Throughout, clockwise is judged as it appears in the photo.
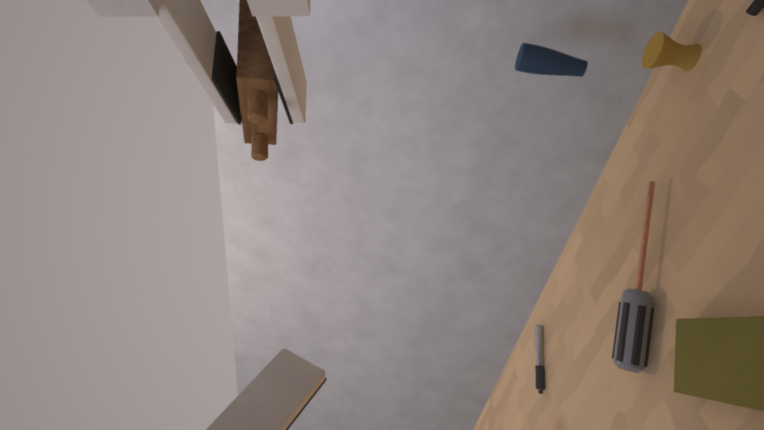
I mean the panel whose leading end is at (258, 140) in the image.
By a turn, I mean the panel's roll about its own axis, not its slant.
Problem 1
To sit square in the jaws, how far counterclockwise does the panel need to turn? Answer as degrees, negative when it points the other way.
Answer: 12.7
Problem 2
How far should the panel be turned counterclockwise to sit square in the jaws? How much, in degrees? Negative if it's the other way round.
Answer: 12.7
